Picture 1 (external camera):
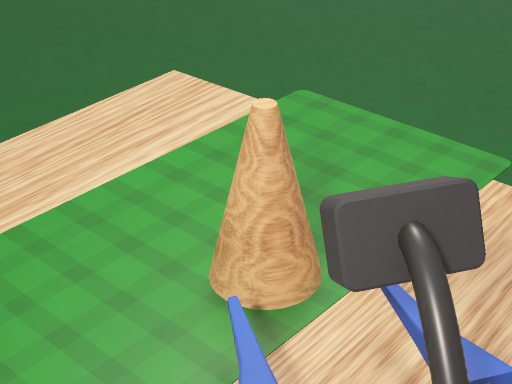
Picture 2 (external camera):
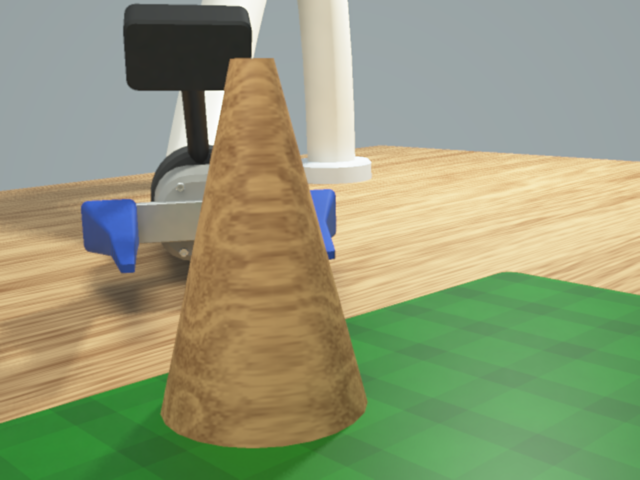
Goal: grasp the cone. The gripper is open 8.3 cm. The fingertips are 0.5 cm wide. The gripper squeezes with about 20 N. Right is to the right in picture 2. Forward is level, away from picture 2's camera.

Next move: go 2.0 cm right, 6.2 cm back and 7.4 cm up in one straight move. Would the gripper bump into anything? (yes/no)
no
